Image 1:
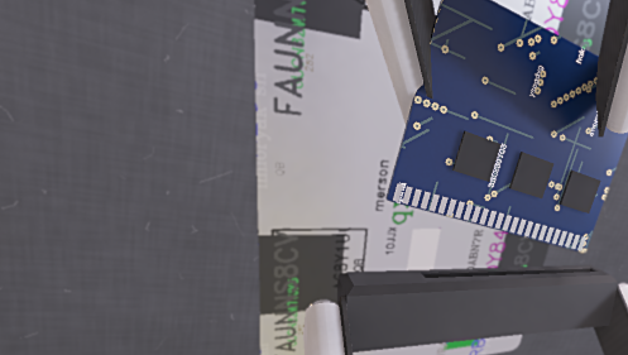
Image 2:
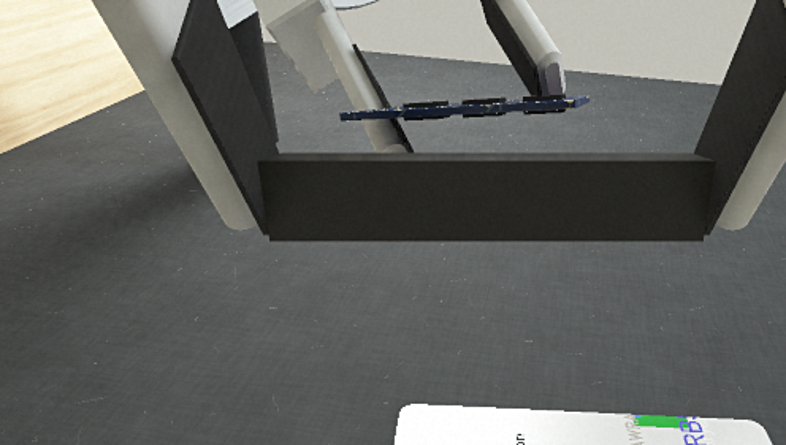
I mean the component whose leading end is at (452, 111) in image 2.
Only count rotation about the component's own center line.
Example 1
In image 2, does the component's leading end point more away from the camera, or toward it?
toward

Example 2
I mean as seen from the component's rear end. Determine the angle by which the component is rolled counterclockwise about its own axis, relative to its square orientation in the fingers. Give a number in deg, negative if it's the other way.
+26
